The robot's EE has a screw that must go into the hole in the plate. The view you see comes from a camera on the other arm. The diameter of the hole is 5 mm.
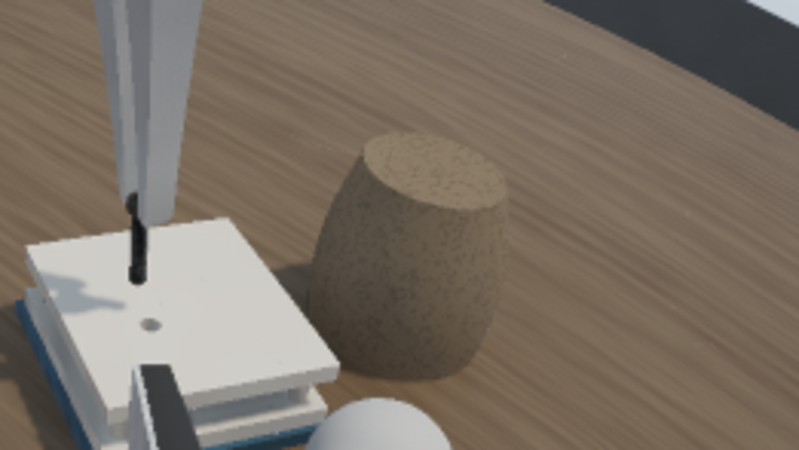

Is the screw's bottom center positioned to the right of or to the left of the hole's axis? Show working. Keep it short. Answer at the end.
Bottom at (137, 281), hole at (150, 324)
Gap along the axis ≈ 7.7 mm
Pushed straight in, it lands at (134, 308)
Its miss has a component of 17.4 px to the left
Scale that way ≈ 4.45 px/mm
Offset = 17.4 / 4.45 = 3.9 mm
=> left

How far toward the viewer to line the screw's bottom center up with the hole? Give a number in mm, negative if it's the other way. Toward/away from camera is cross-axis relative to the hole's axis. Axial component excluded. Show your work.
Bottom at (137, 281), hole at (150, 324)
Gap along the axis ≈ 7.7 mm
Pushed straight in, it lands at (134, 308)
Its miss has a component of 14.6 px away from the viewer
Scale that way ≈ 2.71 px/mm
Offset = 14.6 / 2.71 = 5.4 mm
=> 5.4
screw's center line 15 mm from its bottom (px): (140, 223)
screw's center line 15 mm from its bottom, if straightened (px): (142, 224)
